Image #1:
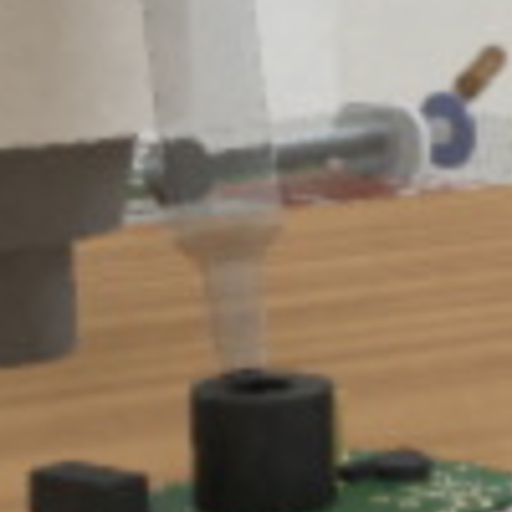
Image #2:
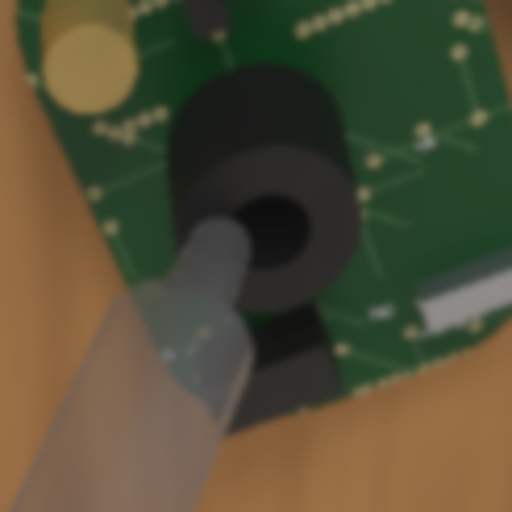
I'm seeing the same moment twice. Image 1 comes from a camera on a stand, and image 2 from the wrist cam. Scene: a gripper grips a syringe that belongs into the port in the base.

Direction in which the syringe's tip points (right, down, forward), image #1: [0.15, 0.97, -0.17]
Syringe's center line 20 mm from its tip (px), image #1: (218, 173)
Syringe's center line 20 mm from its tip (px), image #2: (152, 398)

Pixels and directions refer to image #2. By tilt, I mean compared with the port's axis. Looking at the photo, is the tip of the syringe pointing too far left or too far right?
It's pointing too far right.

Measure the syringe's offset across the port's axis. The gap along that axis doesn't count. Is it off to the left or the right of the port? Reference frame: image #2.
left

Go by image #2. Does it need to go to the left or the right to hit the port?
right
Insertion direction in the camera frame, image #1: [0.02, 0.99, 0.11]
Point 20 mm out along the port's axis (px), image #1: (255, 184)
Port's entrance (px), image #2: (268, 232)
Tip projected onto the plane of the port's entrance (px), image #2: (220, 238)
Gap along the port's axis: 0.8 mm
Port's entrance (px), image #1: (261, 386)
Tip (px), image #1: (243, 371)
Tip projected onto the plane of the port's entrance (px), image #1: (243, 380)
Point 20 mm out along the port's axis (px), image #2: (293, 397)
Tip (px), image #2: (220, 245)

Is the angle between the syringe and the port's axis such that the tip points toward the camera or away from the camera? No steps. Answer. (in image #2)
Away

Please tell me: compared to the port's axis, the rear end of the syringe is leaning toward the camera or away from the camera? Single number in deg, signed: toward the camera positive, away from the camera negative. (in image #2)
+5

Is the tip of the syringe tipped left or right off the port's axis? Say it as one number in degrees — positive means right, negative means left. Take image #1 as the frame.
+5

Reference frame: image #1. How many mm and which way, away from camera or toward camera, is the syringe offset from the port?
3.2 mm away from the camera.

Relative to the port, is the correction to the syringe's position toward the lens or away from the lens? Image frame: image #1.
Toward the lens
